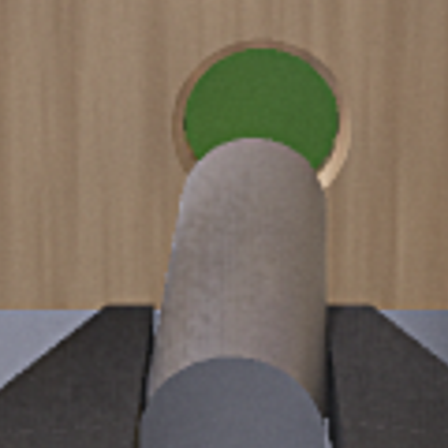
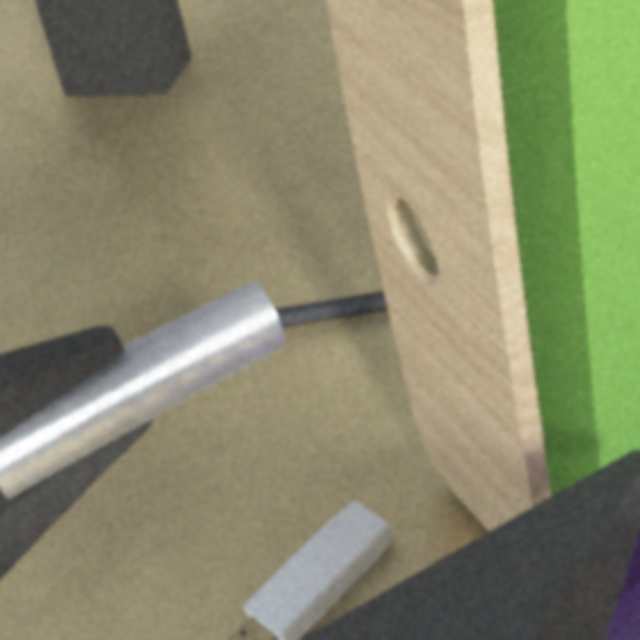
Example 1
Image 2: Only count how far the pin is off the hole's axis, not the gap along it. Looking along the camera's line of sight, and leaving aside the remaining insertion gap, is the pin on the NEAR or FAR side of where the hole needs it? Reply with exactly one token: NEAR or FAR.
NEAR
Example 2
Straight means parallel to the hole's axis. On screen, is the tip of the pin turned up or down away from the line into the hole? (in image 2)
down
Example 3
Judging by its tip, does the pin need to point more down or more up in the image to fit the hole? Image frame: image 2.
up
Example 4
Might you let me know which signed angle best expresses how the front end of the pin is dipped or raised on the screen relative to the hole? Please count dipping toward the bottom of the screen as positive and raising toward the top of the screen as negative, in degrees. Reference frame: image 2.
+2°
